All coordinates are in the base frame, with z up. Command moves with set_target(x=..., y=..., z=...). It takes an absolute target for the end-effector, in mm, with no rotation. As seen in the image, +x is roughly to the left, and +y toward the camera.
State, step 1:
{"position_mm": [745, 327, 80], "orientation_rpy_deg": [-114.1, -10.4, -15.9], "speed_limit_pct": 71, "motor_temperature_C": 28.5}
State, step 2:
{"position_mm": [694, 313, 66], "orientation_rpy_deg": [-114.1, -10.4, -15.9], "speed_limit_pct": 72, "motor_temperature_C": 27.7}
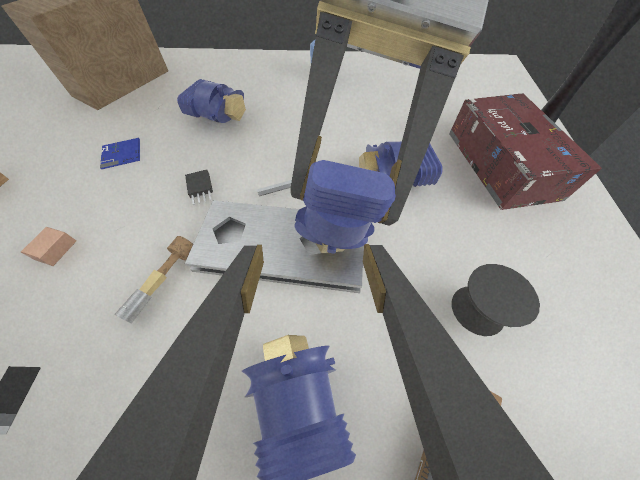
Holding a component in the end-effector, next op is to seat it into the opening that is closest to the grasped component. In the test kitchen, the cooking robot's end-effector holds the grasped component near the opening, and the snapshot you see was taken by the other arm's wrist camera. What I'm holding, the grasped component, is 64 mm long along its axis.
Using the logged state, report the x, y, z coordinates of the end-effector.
[694, 313, 66]
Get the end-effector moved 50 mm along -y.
set_target(x=694, y=263, z=66)
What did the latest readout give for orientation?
[-114.1, -10.4, -15.9]
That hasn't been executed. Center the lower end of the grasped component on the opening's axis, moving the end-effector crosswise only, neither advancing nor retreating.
set_target(x=702, y=308, z=66)
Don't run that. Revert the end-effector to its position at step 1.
set_target(x=745, y=327, z=80)
